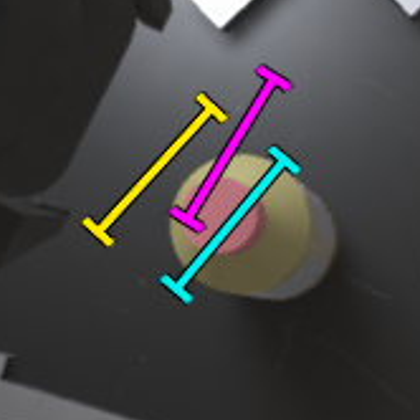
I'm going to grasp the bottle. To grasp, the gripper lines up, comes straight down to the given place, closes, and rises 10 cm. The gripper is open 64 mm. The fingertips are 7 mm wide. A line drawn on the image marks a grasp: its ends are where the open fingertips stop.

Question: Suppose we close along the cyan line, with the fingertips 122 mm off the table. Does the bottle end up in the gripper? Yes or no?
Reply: Yes
